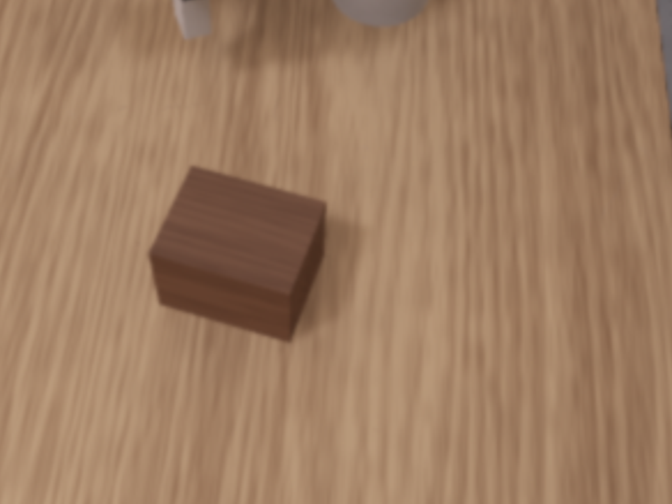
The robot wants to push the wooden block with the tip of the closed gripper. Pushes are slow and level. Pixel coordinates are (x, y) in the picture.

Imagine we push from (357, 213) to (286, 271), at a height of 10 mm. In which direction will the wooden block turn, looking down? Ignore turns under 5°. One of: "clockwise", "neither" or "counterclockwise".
clockwise
